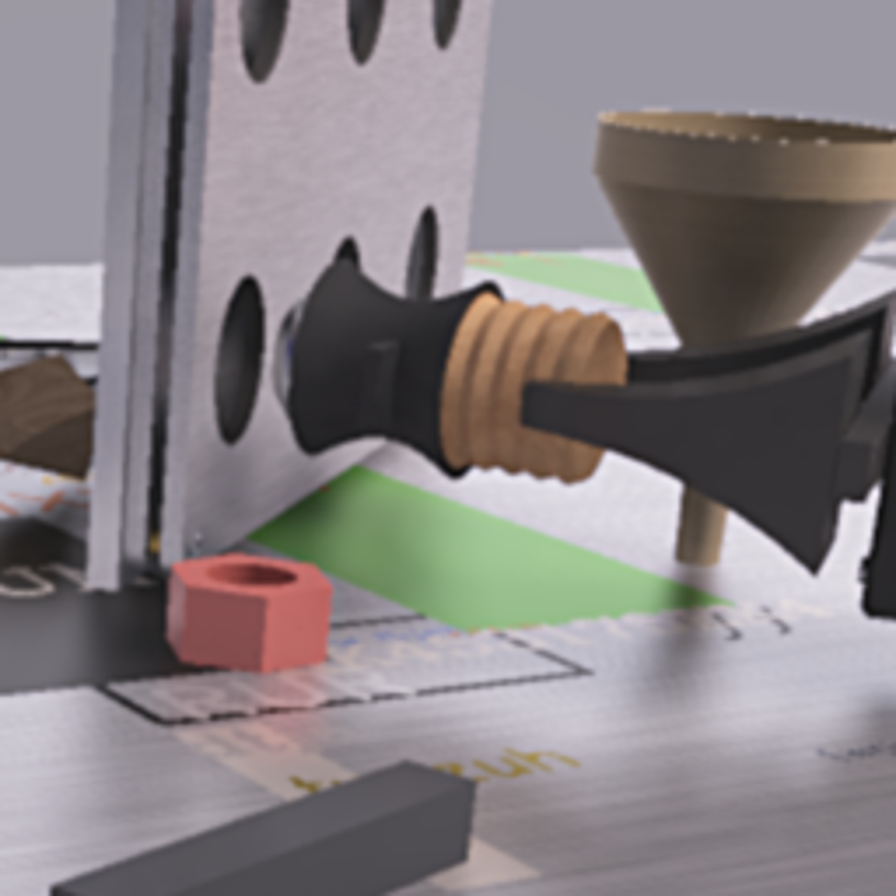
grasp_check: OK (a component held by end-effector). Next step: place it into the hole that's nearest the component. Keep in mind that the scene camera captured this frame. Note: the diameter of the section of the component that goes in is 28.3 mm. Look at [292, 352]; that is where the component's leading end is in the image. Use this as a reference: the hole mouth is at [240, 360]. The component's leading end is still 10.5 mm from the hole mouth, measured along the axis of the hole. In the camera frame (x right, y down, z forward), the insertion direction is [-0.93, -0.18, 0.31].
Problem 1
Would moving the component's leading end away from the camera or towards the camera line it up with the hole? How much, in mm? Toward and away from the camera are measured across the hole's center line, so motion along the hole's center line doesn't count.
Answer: Can't tell exactly from this view: somewhere between 0.0 mm and 10.0 mm away. A closer look or another angle would help.
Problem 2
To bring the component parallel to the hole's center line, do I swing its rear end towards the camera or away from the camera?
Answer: away
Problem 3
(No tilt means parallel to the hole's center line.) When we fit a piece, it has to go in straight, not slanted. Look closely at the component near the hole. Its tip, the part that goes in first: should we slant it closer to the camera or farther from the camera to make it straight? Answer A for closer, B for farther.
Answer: A
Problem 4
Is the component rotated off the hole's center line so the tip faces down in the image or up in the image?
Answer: up
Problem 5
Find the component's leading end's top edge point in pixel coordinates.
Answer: [300, 302]
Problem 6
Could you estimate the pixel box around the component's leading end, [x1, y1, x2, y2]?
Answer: [271, 302, 312, 403]
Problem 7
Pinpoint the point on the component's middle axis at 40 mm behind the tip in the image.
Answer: [490, 384]
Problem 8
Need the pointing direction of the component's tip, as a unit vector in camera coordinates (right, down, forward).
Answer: [-0.88, -0.25, 0.40]
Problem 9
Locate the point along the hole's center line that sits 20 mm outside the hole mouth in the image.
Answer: [340, 371]
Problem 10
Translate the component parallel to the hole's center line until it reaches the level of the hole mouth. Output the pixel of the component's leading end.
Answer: [240, 347]
